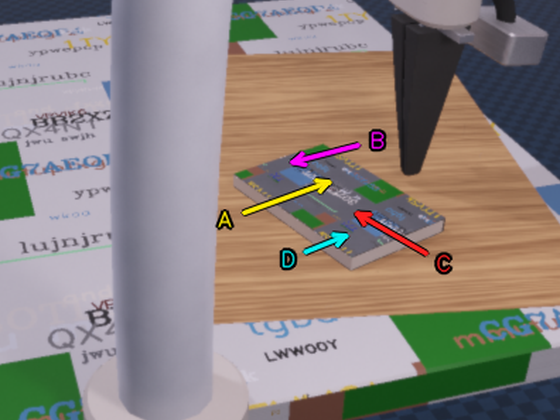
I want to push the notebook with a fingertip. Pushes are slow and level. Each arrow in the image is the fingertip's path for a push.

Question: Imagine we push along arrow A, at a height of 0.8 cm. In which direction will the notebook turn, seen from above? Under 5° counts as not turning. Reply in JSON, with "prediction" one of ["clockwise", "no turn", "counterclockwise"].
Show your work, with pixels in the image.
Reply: The push goes from (244, 212) to (328, 182).
In the image, it goes mostly right.
The center of mass is at (335, 201).
The push's line passes above the center of mass.
Pushing right, above the center of mass, turns it clockwise.
Answer: {"prediction": "clockwise"}
